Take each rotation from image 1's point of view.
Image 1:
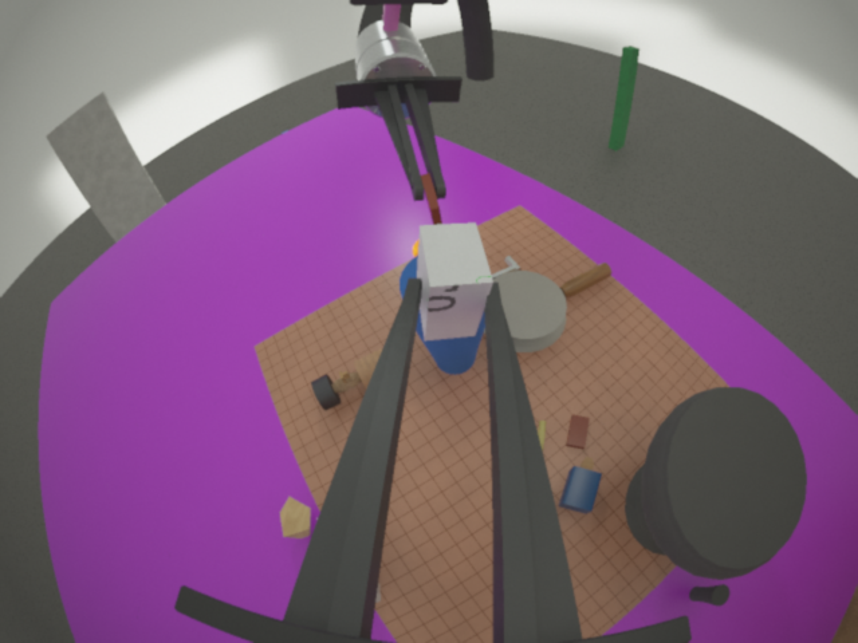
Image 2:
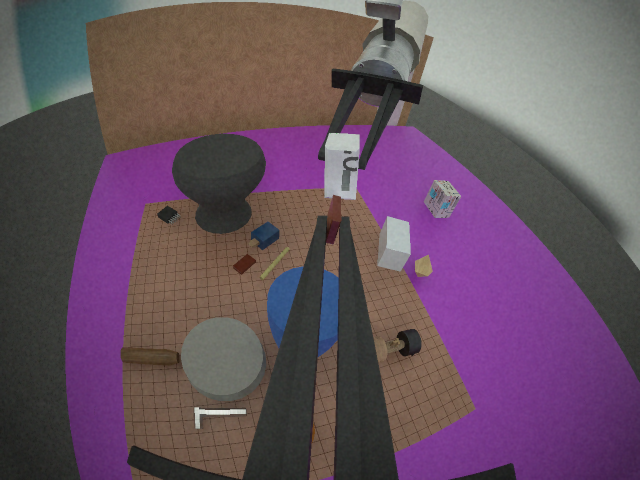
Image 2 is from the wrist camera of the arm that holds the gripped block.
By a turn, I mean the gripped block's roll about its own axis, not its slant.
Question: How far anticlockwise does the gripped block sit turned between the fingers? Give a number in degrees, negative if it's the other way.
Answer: 12
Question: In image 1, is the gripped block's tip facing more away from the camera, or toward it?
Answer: Toward
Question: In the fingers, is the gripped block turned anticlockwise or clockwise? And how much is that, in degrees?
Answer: Anticlockwise, 12°
